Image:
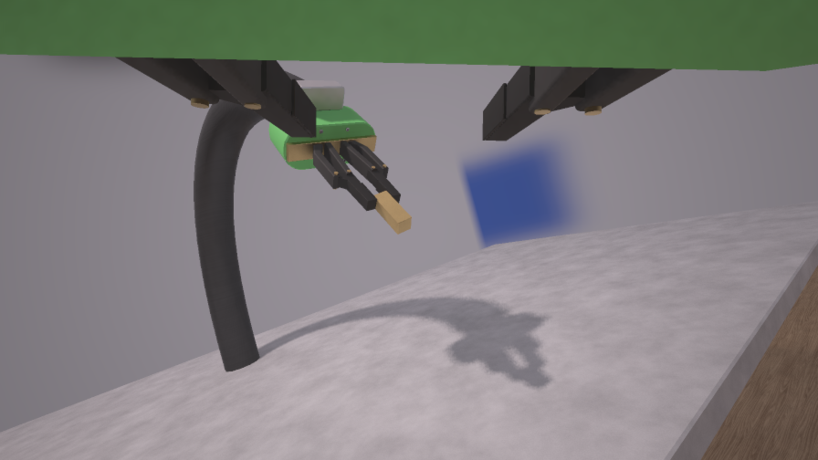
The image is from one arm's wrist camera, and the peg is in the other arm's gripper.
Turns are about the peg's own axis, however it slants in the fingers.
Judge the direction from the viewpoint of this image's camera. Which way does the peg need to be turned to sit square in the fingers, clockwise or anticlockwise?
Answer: clockwise
